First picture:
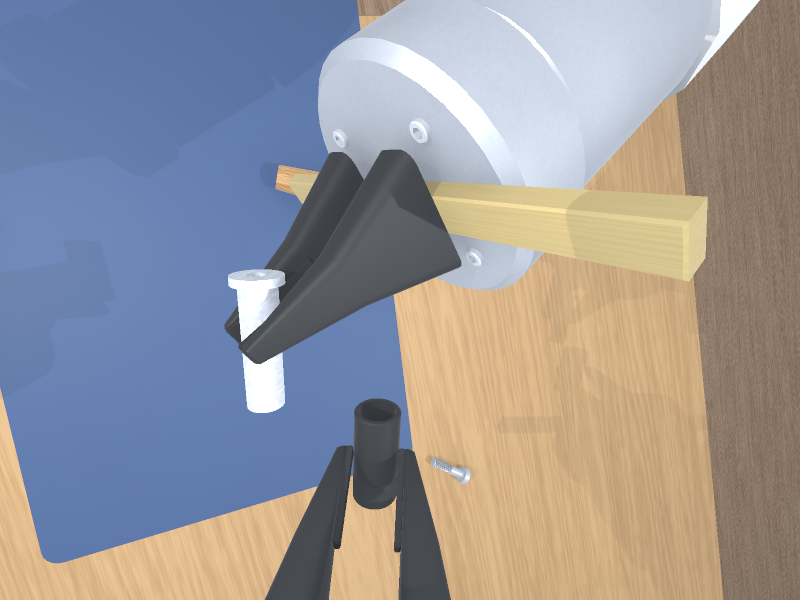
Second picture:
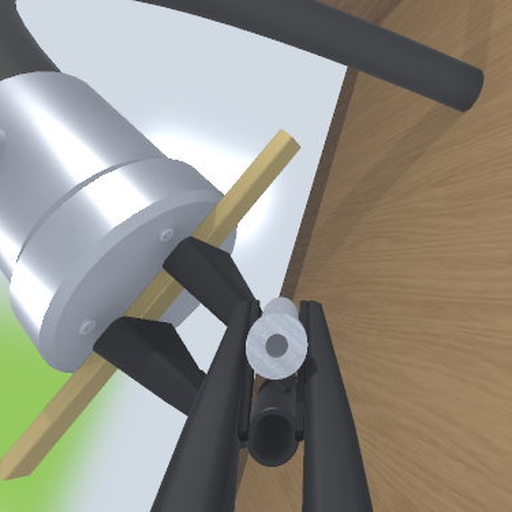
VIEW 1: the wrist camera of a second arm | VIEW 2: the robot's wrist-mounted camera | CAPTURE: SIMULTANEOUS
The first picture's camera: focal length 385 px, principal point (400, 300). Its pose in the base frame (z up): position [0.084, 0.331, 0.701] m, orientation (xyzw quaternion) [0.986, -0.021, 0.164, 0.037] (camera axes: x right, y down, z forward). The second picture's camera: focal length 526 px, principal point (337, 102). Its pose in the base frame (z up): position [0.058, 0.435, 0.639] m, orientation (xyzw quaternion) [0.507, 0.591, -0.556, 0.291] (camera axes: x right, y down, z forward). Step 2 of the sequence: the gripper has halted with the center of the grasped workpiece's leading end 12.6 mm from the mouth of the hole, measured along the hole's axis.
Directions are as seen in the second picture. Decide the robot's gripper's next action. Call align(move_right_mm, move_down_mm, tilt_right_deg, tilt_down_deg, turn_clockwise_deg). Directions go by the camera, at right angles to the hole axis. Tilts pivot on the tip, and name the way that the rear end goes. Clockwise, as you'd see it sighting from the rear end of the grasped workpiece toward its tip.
align(-1.8, 31.7, -2, 0, 0)
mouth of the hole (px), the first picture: (377, 410)
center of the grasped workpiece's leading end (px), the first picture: (266, 403)
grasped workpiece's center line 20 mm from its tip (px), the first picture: (260, 324)
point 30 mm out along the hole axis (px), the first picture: (381, 315)
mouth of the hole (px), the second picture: (272, 437)
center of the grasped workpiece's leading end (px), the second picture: (280, 315)
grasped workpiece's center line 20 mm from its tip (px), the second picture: (278, 332)
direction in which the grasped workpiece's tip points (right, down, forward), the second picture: [-0.09, 0.21, 0.97]
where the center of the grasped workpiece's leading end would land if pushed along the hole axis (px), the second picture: (282, 307)
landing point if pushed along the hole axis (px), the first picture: (269, 446)
